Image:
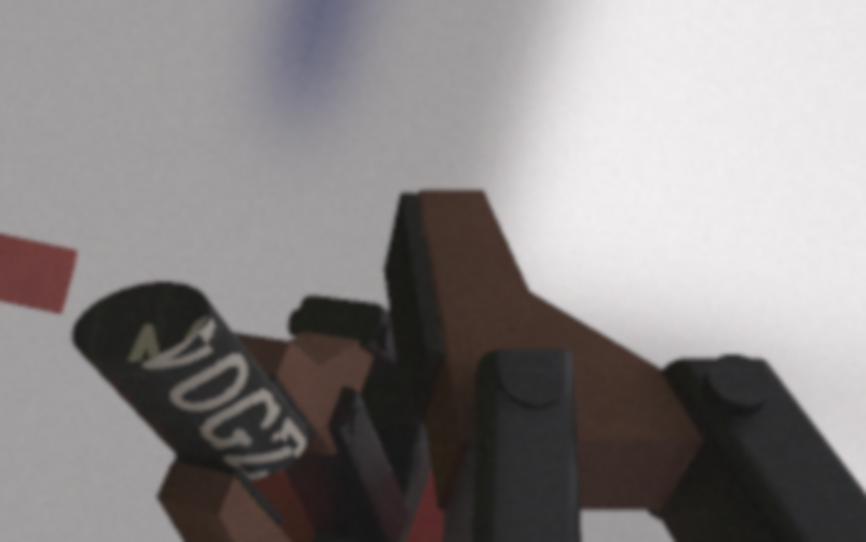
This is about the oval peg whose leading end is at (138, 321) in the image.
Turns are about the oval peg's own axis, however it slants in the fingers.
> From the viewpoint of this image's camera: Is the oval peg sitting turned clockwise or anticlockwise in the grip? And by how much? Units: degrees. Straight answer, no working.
Anticlockwise, 18°
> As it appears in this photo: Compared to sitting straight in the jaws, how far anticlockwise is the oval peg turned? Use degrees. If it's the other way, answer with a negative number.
18
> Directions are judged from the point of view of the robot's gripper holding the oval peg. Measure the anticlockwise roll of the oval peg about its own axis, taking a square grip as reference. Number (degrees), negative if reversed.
-18
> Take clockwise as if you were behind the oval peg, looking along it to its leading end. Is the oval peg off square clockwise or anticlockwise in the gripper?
Clockwise
